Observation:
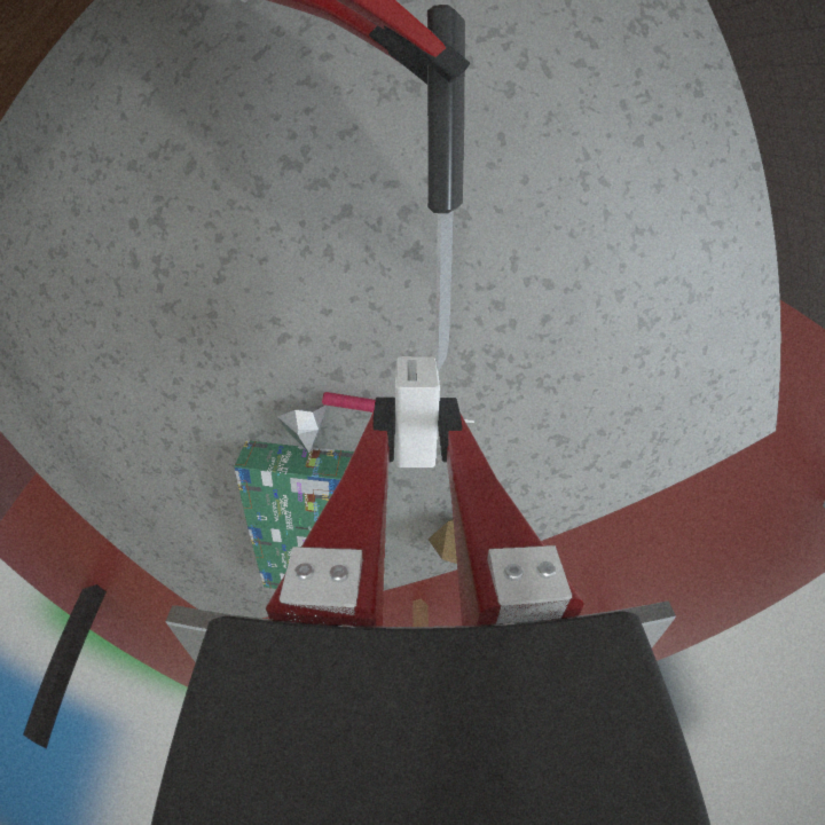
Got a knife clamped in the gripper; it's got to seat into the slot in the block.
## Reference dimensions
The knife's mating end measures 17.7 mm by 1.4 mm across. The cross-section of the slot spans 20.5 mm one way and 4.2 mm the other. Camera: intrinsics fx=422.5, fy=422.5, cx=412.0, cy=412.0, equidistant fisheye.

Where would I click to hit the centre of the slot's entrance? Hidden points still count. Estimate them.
(412, 369)
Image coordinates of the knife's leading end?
(441, 364)
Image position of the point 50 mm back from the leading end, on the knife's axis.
(444, 259)
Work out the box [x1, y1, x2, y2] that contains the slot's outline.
[407, 359, 417, 380]
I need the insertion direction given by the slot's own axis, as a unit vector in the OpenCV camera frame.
[-0.01, 0.83, 0.56]
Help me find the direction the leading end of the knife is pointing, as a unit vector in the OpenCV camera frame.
[0.01, 0.80, 0.60]
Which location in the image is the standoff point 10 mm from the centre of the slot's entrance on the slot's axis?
(412, 349)
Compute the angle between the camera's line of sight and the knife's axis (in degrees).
60 degrees
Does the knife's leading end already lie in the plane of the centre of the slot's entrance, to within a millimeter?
Yes
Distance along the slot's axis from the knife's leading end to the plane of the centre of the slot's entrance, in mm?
1 mm
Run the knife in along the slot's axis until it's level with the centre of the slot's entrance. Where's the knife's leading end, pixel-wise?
(441, 365)
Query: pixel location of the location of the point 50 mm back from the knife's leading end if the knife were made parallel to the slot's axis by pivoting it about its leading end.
(447, 257)
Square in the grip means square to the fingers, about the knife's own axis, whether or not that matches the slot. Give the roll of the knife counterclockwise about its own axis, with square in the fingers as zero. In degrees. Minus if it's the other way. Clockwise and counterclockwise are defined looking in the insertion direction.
-20
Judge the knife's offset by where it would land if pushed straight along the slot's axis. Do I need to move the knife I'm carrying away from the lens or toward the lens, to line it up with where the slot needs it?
I need to move it toward the lens.
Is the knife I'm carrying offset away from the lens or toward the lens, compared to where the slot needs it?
It's offset away from the lens.
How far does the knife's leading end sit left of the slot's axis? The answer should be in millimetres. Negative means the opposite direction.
-13
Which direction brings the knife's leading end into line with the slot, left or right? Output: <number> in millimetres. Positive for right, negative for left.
-13
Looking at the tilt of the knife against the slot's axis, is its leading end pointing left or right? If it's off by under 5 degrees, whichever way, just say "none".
none
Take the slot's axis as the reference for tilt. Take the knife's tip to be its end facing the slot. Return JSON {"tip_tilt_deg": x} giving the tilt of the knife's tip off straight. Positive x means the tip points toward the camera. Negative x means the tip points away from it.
{"tip_tilt_deg": -3}
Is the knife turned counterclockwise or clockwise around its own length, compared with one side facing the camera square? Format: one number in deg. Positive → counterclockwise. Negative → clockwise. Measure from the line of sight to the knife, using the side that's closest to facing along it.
-15
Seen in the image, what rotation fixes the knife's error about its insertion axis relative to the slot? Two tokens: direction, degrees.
anticlockwise 20
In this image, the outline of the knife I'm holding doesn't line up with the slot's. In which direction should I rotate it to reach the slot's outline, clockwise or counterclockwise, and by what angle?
Counterclockwise, 20°.
